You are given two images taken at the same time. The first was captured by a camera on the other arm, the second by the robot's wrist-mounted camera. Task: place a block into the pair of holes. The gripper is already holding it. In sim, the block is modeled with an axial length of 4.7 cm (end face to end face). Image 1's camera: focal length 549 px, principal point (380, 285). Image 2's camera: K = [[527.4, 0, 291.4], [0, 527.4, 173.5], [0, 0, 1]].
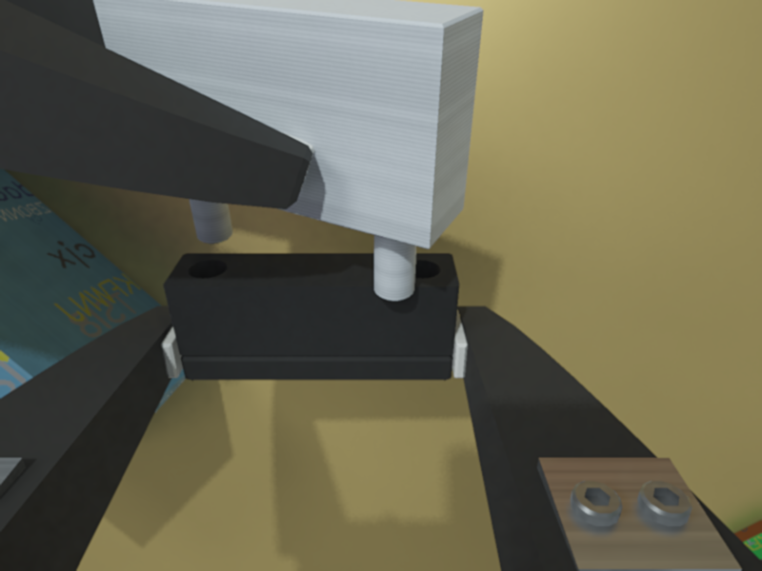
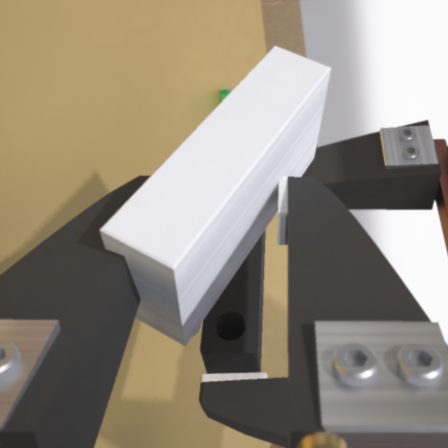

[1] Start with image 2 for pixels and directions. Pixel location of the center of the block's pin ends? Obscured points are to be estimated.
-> (232, 259)
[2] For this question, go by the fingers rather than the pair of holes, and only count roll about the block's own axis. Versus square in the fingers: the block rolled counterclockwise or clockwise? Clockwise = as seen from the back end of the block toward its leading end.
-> clockwise
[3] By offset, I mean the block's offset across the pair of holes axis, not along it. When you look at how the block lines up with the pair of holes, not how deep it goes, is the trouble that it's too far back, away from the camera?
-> No
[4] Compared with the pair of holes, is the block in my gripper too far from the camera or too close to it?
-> It's too close to the camera.
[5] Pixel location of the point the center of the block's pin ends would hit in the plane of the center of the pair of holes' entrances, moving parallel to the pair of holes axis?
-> (232, 261)
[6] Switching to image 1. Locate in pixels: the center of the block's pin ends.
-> (298, 261)
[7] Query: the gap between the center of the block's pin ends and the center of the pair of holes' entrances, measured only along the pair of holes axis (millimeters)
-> 1.2
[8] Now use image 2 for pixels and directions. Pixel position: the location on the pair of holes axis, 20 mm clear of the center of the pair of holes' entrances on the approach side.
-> (230, 206)
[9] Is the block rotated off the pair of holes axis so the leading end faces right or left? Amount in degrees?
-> 4.3° left
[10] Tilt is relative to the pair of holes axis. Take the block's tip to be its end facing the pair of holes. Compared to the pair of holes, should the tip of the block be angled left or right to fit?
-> Right.
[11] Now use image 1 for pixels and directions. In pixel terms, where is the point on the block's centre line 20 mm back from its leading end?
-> (289, 166)
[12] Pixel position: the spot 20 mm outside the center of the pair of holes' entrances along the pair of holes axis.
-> (307, 171)
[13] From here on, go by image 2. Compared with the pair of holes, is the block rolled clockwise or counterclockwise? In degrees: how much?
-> 27.4° clockwise
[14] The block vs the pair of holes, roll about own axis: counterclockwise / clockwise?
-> clockwise
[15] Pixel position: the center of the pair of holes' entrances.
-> (236, 251)
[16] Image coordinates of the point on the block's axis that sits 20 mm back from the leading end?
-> (232, 214)
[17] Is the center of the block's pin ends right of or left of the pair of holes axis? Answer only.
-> left
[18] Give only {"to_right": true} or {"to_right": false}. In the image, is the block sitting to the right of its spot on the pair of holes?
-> {"to_right": false}
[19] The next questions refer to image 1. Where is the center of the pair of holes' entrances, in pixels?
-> (314, 269)
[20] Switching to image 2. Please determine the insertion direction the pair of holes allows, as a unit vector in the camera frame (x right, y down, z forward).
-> [-0.02, 0.64, 0.76]
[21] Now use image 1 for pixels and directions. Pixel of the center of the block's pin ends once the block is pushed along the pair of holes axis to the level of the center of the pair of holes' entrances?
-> (298, 267)
